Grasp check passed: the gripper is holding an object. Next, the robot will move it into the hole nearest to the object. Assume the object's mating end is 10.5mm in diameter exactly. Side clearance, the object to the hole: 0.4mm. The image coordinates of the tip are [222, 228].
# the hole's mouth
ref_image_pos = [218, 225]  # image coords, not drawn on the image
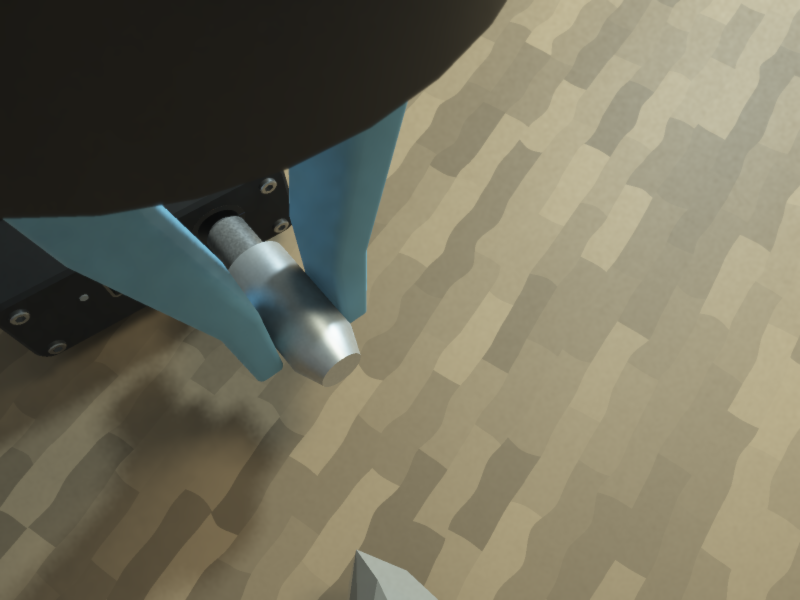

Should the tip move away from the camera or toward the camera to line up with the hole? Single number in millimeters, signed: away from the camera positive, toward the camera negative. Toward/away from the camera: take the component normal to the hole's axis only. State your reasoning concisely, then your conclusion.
Tip at [222, 228], hole at [218, 225]
Gap along the axis ≈ 4.6 mm
Pushed straight in, it lands at [214, 215]
Its miss has a component of 11.0 px toward the camera
Scale that way ≈ 2.29 px/mm
Offset = 11.0 / 2.29 = 4.8 mm
Answer: 4.8
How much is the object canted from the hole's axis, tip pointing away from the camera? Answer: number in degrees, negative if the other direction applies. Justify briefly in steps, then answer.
If it were straight, the object would be seen about 57° from end-on
It's seen about 55° from end-on
Its tail end leans 57 - 55 = 2° toward the camera, so its tip points away from the camera
Answer: 2
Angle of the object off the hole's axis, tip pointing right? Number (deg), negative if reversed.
-7
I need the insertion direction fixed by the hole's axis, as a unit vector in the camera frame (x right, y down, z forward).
[-0.54, -0.76, 0.35]
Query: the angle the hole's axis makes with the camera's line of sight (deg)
57 deg
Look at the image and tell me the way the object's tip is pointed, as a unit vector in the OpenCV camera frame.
[-0.63, -0.68, 0.38]
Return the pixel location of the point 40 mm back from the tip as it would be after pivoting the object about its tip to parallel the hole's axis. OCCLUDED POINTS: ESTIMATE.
[304, 360]
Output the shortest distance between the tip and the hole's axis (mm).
4.8 mm
